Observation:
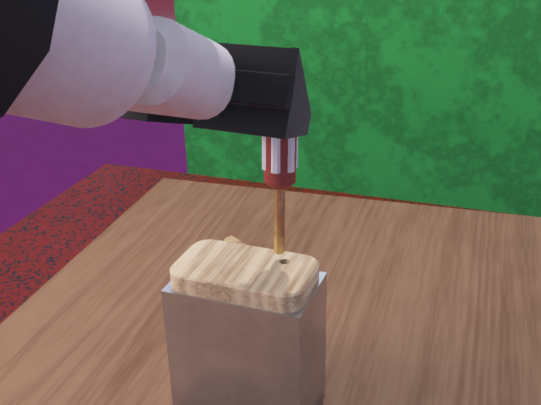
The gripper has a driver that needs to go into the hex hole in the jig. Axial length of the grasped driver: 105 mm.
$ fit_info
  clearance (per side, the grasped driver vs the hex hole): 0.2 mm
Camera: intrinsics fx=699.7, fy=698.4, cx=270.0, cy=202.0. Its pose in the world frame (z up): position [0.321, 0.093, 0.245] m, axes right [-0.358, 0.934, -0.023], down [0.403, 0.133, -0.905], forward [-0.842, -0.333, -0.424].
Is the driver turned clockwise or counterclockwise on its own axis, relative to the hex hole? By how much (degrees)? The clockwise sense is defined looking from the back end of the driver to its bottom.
Hard to tell from this view: somewhere between 13 deg clockwise and 31 deg counterclockwise. A closer look or another angle would help.
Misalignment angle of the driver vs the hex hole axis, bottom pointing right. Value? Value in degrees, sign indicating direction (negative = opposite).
-1
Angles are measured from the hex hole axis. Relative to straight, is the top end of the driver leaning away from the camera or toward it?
It leans 3 degrees away from the camera.
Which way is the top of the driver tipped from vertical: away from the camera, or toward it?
away
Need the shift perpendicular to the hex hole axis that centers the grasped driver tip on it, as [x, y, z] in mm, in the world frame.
[0.8, 3.2, 0.0]
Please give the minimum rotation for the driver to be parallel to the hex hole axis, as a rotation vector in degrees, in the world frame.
[0, 4, 0]
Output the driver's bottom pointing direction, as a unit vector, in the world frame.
[0.06, 0.00, -1.00]
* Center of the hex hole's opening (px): (284, 261)
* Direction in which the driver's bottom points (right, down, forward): [0.00, 0.93, 0.37]
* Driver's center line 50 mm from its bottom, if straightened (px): (277, 166)
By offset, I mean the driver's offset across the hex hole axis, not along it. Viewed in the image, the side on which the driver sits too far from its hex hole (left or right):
Left
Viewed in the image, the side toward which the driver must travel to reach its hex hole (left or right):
Right
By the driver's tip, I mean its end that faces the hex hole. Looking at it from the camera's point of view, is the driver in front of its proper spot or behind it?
behind
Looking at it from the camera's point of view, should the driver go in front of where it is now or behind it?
front
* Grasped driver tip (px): (279, 252)
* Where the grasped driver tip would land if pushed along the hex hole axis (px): (279, 259)
